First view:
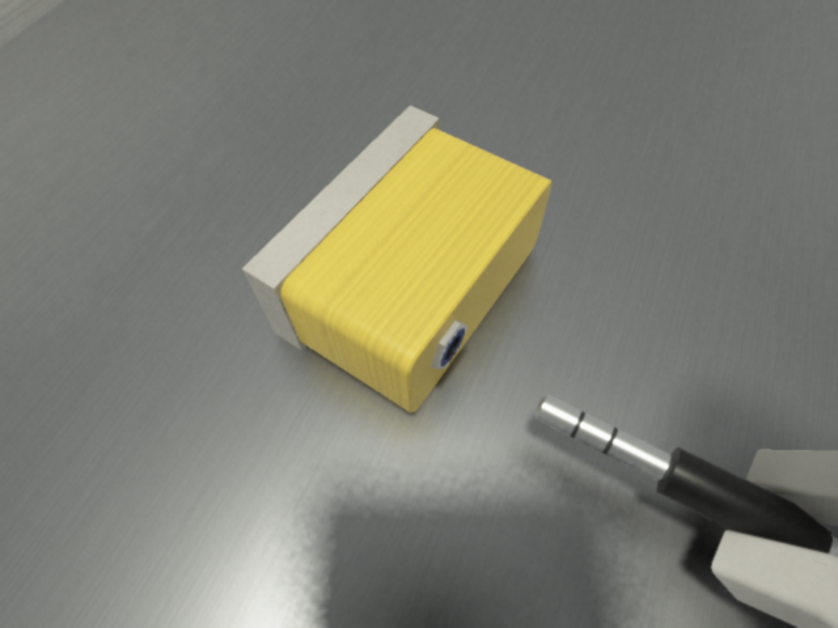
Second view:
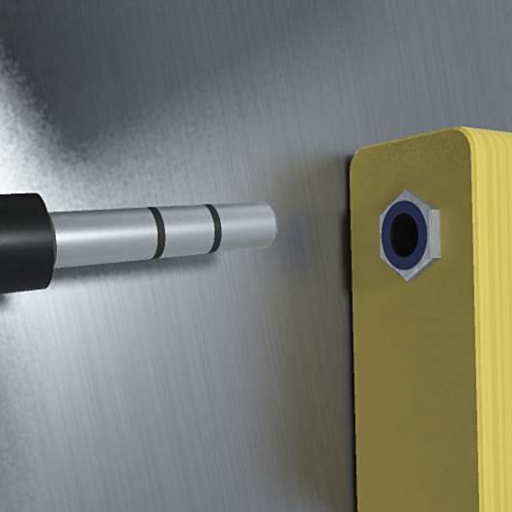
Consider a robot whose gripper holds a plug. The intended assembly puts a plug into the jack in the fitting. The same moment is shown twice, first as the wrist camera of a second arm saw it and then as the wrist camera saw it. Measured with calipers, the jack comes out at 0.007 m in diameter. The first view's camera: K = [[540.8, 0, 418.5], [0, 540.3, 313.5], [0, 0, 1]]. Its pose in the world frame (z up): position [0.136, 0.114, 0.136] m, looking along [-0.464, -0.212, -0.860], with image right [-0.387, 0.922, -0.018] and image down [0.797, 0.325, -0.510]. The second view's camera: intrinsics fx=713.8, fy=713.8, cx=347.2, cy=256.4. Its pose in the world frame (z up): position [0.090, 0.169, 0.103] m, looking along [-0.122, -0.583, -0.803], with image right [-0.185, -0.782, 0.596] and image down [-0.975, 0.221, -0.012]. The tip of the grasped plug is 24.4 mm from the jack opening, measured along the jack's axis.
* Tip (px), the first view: (538, 405)
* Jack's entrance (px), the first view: (452, 347)
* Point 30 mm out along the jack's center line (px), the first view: (563, 412)
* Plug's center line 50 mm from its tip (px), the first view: (766, 518)
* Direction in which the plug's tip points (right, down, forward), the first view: [-0.86, -0.41, 0.29]
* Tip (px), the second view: (269, 224)
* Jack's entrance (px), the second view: (403, 235)
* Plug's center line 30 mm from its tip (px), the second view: (39, 241)
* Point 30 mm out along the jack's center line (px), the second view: (232, 235)
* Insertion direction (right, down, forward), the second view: [0.80, -0.02, 0.60]
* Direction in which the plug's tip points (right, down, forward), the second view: [0.79, -0.09, 0.61]
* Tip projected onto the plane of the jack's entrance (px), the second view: (403, 225)
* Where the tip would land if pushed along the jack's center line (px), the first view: (449, 352)

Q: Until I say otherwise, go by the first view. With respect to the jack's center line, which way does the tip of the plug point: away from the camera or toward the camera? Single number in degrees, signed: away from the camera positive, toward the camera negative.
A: 0

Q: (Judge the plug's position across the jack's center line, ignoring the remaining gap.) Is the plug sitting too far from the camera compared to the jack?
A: No

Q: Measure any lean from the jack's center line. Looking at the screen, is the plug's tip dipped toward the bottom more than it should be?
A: Yes

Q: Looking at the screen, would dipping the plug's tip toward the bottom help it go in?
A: No
